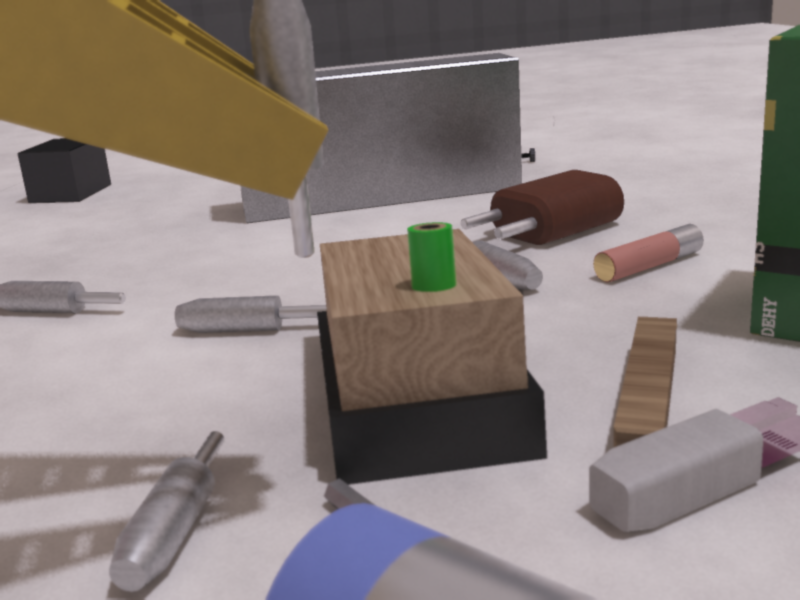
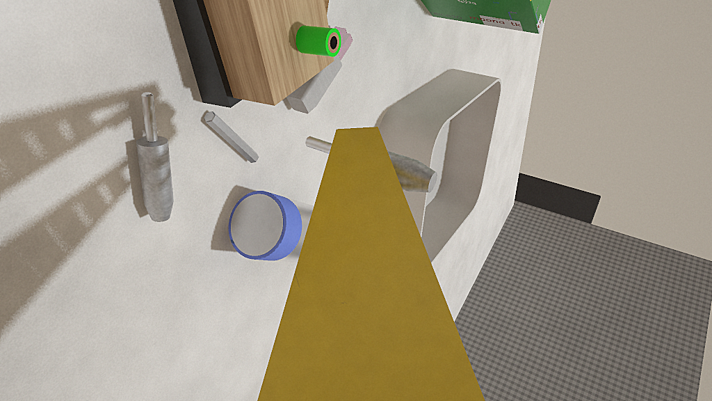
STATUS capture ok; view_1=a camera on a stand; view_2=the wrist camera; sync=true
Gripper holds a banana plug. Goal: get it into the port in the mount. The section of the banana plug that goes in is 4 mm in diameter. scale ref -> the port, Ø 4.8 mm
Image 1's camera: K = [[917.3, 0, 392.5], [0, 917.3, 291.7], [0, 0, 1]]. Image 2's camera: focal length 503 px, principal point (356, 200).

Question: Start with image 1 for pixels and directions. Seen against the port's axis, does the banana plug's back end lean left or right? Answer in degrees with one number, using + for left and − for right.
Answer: -1

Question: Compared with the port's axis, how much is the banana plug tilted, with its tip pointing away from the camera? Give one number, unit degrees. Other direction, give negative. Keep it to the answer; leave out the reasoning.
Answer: +6

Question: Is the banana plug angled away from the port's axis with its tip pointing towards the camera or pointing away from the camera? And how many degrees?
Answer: Away, 6 degrees

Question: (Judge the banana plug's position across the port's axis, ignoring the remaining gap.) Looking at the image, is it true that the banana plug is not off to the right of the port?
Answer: Yes

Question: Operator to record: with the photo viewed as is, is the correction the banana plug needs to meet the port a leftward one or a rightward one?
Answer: Rightward

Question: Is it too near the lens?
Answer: Yes

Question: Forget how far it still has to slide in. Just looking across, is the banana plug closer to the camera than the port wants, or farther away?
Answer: closer
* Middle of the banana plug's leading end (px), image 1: (304, 255)
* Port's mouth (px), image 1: (429, 226)
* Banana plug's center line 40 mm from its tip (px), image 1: (282, 47)
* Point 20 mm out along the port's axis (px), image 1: (422, 138)
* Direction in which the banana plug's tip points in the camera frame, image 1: [0.07, 0.93, 0.37]
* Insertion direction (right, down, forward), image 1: [0.09, 0.96, 0.27]
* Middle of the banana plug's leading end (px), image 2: (307, 140)
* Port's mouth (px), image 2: (333, 42)
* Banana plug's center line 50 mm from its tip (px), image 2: (431, 181)
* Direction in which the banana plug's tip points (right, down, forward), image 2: [-0.86, -0.32, 0.40]
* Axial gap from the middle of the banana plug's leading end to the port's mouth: 2.3 mm
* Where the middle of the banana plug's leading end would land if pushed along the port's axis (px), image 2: (302, 139)
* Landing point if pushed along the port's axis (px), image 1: (306, 267)
